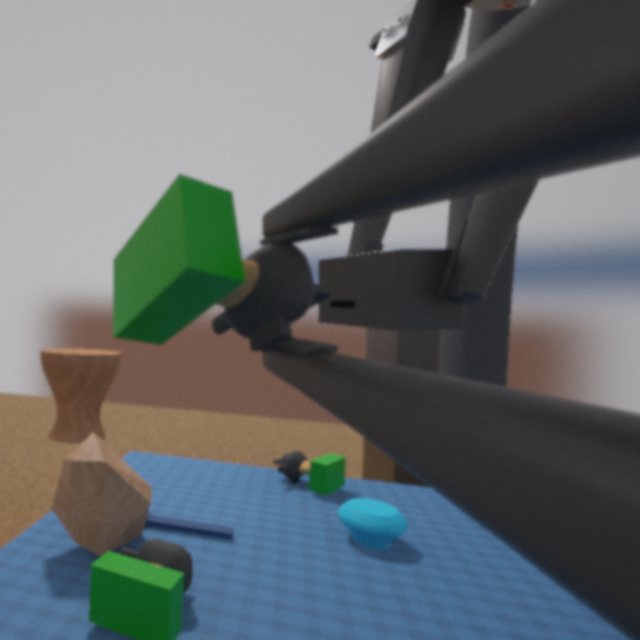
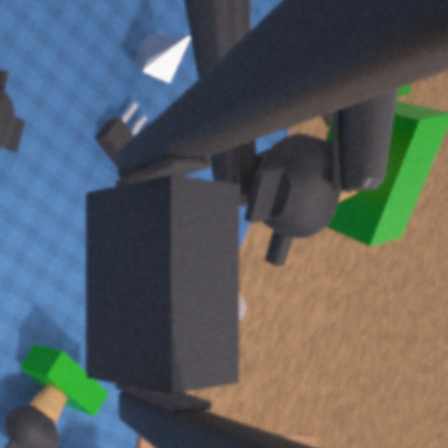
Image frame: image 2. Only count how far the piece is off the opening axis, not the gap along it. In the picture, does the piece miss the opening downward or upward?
It misses upward in the picture.
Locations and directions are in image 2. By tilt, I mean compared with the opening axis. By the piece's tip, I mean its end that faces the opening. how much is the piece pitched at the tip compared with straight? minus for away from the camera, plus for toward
-11°
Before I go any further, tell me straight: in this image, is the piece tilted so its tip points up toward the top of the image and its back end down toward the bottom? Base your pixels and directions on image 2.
No
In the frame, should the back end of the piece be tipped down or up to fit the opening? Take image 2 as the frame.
down
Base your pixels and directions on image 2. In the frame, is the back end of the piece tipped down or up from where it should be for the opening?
up
